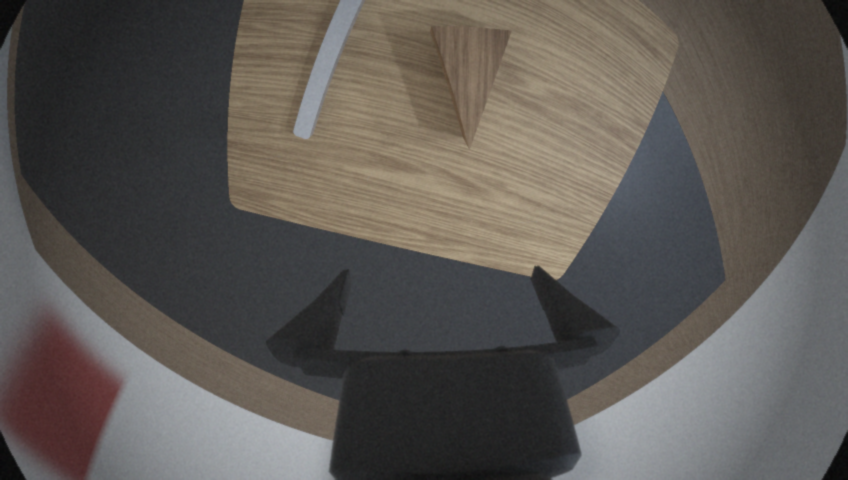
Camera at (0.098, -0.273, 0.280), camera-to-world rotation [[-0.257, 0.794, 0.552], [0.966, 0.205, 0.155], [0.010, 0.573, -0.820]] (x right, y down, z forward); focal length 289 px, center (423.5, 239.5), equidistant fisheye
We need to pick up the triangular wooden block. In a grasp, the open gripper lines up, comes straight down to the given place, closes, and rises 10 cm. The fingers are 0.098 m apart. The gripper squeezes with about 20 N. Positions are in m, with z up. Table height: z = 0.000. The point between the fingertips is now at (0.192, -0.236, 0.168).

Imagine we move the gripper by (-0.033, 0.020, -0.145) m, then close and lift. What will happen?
It's held firmly, and lifts cleanly.

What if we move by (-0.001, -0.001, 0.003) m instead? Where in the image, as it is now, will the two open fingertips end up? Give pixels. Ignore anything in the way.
(347, 278) and (533, 274)

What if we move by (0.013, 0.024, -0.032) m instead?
(394, 264) and (539, 261)

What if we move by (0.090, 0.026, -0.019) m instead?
(378, 346) and (499, 343)

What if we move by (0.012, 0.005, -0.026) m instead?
(363, 263) and (518, 261)

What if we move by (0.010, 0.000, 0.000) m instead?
(348, 289) and (523, 285)

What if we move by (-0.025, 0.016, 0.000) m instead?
(388, 245) and (576, 242)

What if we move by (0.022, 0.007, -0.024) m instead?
(364, 277) and (515, 274)

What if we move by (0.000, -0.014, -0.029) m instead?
(336, 239) and (498, 236)
